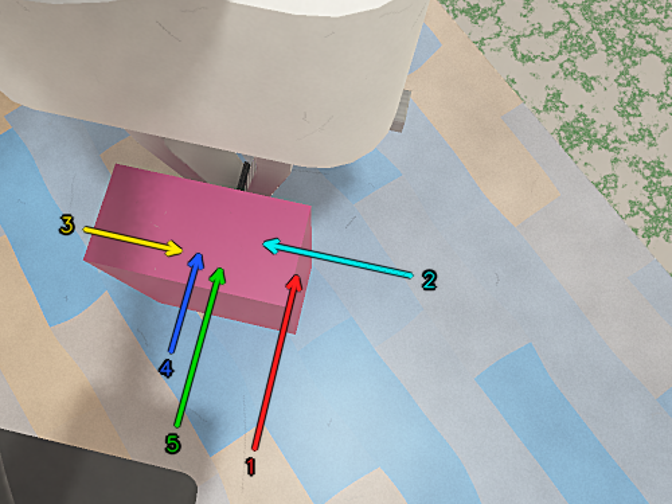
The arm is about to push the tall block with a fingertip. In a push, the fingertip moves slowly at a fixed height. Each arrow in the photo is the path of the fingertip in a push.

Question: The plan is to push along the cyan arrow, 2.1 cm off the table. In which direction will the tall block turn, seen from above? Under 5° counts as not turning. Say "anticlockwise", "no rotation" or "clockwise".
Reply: anticlockwise
